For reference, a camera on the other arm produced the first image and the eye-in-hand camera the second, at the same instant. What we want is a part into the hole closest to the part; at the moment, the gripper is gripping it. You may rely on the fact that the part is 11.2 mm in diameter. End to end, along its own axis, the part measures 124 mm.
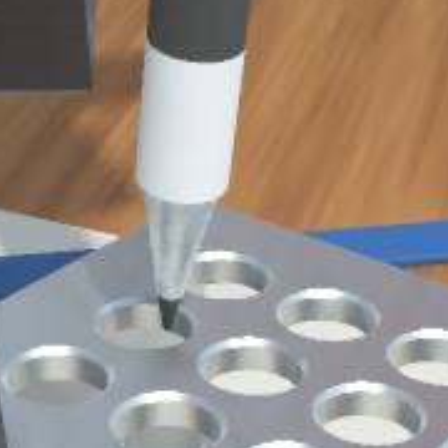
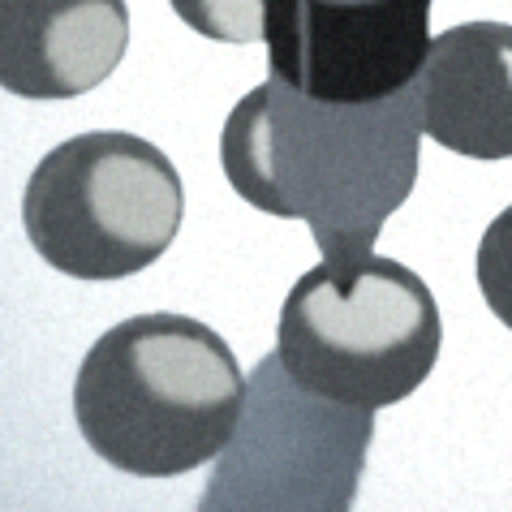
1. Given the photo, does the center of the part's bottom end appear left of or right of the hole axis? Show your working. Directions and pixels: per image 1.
Lower end at x=166, y=327, hole at x=145, y=322
Gap along the axis ≈ 0.2 mm
Pushed straight in, it lands at x=166, y=328
Its miss has a component of 21.2 px right
Scale that way ≈ 7.7 px/mm
Offset = 21.2 / 7.7 = 2.8 mm
=> Right
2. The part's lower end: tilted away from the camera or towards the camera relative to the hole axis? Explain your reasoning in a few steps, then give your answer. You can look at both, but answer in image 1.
If it were straight, the part would be seen about 61° from end-on
It's seen about 54° from end-on
Its top leans 61 - 54 = 7° towards the camera, so its lower end points away from the camera
=> Away
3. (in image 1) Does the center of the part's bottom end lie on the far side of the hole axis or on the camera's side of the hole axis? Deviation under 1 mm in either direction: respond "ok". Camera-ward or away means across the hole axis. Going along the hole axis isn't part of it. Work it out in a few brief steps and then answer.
Image 1: lower end at x=166, y=327, hole at x=145, y=322
Image 2: lower end at x=344, y=294, hole at x=360, y=329
Let g be the gap along the axis, d the offset away from image 1's camera, and s the offset to the right in image 1
s ≈ 2.7 mm
In image 1 it looks -0.7 mm out along the axis: 0.87 g + 0.49 d = -0.7
In image 2 it looks 2.9 mm out along the axis: 0.3 g - 0.8 d + 0.52 s = 2.9
Solving: g = 0.2 mm, d = -1.8 mm
=> Camera's side
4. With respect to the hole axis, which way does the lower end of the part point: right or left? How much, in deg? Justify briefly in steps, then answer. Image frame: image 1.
Lower end at x=166, y=327
30 mm back along its center line: x=188, y=118
If it were straight, that would be at x=170, y=105
The difference has a component of 17.2 px right
At about 8.51 px/mm, that's 17.2 / 8.51 = 2.0 mm
Its top leans asin(2.0 / 30) = 4° that way, so its lower end points left
=> Left, 4 degrees
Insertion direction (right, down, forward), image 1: [-0.04, 0.81, 0.58]
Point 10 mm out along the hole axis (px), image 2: x=361, y=290
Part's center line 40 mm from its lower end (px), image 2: x=347, y=30
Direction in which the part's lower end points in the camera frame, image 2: [-0.01, 0.55, 0.84]
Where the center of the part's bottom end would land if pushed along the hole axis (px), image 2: x=344, y=295
